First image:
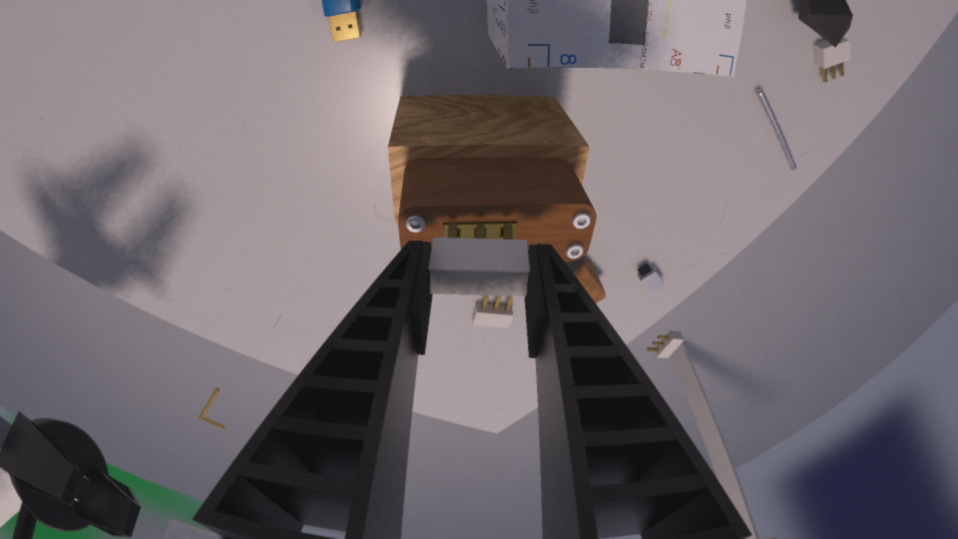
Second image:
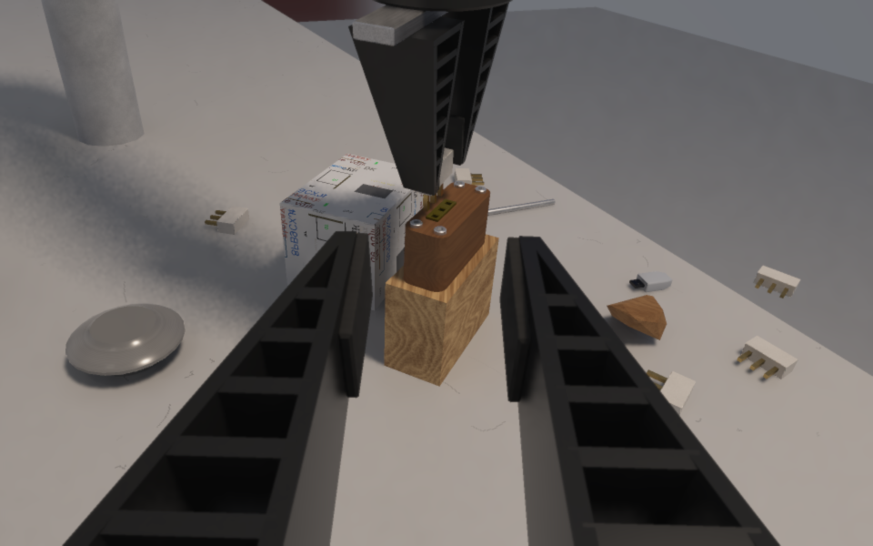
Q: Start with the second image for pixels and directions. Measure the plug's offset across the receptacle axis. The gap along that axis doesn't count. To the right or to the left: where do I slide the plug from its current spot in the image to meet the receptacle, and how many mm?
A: To the right, 4.4 mm

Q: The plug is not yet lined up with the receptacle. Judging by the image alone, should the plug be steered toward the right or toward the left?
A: Toward the right

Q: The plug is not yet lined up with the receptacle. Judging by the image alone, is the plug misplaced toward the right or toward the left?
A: Toward the left

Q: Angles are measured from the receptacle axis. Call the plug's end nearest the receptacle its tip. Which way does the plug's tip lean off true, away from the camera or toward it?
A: Away

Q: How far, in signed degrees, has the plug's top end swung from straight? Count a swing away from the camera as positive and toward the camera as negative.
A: -5°

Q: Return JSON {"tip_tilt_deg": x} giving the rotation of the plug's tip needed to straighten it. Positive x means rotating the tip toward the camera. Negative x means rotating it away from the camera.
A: {"tip_tilt_deg": 5}

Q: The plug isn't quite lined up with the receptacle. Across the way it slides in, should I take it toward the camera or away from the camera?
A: toward

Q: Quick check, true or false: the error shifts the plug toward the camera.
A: False

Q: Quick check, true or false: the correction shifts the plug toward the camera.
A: True
